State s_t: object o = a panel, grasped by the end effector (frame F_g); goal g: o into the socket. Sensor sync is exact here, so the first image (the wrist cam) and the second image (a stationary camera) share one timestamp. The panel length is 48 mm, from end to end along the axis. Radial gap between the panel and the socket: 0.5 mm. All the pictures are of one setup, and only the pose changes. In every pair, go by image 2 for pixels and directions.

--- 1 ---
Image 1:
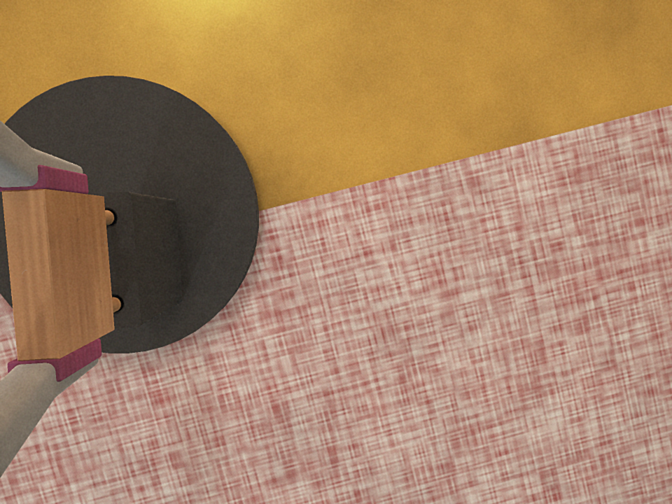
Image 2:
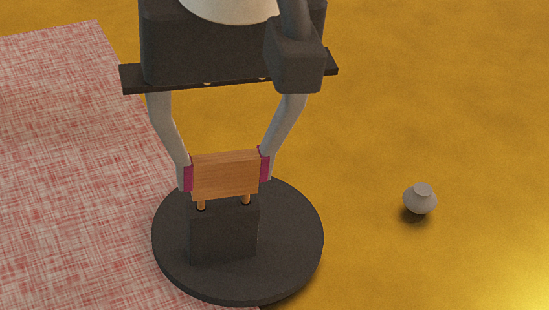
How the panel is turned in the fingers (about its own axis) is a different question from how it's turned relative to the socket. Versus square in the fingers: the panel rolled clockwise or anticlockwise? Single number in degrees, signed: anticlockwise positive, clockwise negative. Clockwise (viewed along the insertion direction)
0

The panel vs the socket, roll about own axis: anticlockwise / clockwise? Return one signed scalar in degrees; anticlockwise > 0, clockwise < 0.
0
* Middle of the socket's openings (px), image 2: (223, 204)
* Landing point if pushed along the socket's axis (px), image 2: (223, 204)

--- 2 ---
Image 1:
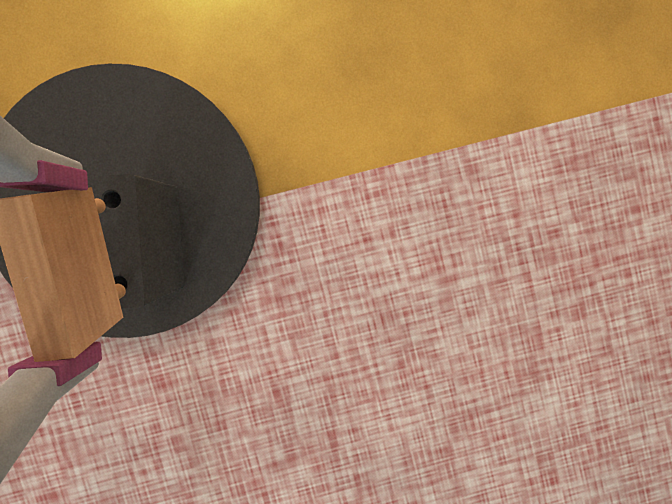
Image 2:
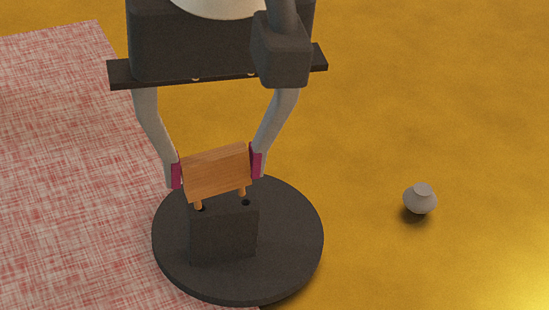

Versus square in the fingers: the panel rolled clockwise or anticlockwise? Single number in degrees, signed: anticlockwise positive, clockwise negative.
5

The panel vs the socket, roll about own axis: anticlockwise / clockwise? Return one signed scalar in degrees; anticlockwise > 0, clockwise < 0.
5
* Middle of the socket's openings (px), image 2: (223, 204)
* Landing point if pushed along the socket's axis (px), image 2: (220, 204)

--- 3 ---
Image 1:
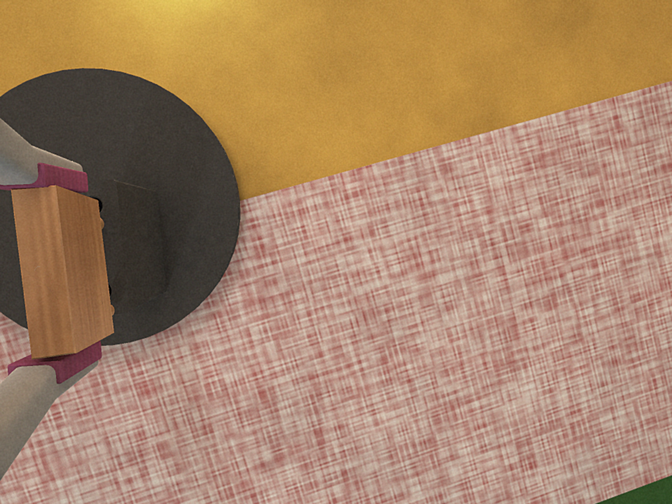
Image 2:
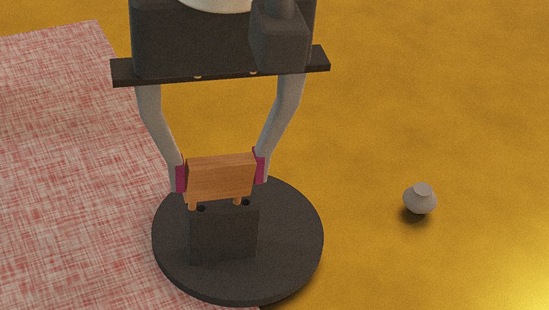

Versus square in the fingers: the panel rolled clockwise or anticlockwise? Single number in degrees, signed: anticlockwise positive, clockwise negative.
3

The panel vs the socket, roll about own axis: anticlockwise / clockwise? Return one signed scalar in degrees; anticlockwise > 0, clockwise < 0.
2
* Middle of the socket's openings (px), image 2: (223, 204)
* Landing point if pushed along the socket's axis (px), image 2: (214, 208)

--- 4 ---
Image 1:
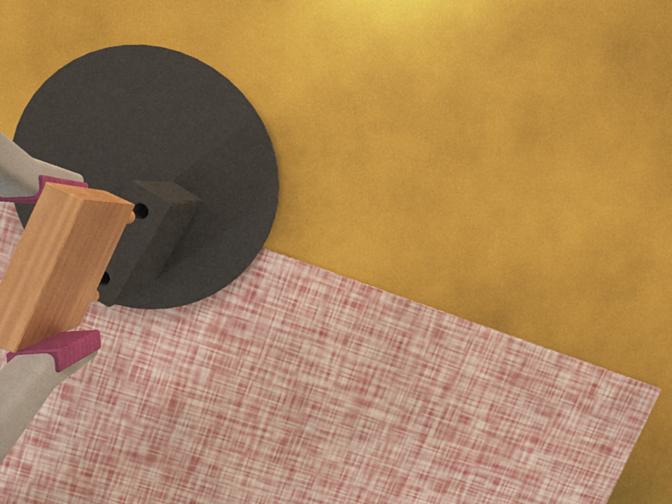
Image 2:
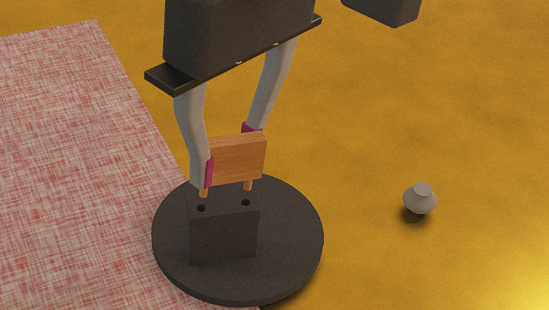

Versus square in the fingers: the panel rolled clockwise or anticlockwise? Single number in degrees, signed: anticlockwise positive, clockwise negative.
-28

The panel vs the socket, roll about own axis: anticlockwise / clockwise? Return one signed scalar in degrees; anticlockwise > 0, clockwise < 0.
7
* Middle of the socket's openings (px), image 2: (223, 204)
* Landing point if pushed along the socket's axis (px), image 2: (224, 208)
